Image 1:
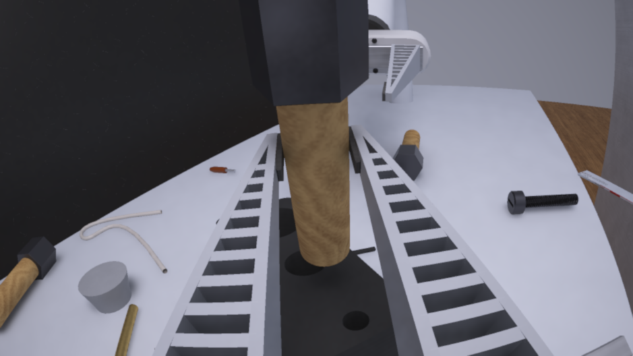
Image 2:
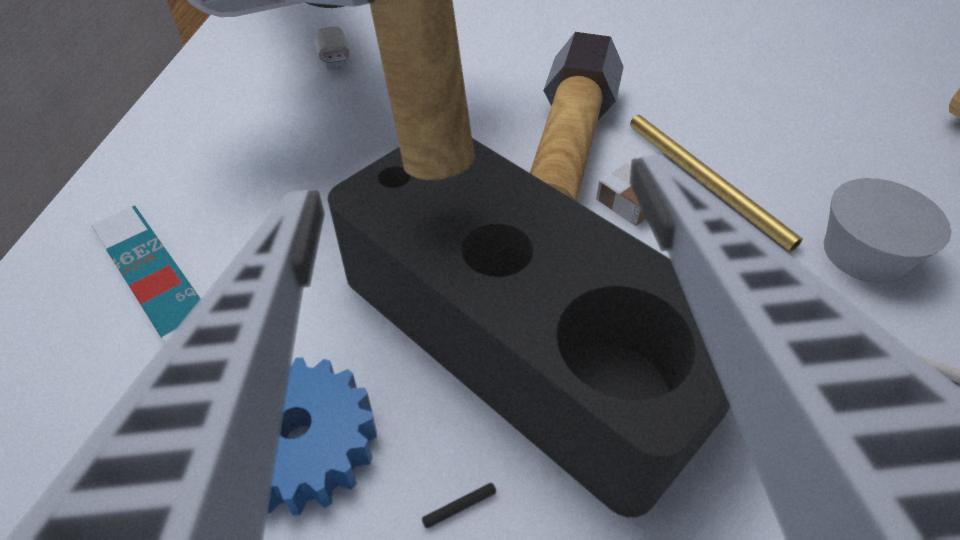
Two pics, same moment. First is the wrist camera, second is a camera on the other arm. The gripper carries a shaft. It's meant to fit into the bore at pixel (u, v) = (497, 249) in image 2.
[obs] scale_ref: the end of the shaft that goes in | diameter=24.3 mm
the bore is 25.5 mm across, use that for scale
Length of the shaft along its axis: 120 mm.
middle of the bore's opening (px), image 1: (305, 261)
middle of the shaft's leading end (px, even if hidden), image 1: (325, 247)
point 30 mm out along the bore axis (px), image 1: (298, 218)
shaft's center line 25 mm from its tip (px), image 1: (321, 212)
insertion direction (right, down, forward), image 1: [0.11, 0.91, 0.39]
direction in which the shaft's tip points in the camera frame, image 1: [0.07, 0.77, 0.63]
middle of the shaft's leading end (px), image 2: (439, 165)
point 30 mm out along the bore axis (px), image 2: (499, 185)
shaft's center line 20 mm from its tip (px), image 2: (430, 109)
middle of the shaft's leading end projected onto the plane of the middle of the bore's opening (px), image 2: (442, 216)
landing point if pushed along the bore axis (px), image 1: (329, 285)

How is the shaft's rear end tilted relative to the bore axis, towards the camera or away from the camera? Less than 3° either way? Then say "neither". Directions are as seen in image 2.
away

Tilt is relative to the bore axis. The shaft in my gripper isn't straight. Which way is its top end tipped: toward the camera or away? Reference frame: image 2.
Away from the camera.

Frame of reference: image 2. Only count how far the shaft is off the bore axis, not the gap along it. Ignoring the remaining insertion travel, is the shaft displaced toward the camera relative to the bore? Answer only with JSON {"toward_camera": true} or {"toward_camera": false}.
{"toward_camera": false}

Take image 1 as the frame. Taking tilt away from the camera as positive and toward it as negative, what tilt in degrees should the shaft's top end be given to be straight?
+16.3°

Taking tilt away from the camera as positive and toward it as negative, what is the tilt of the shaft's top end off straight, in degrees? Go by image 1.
-16.3°
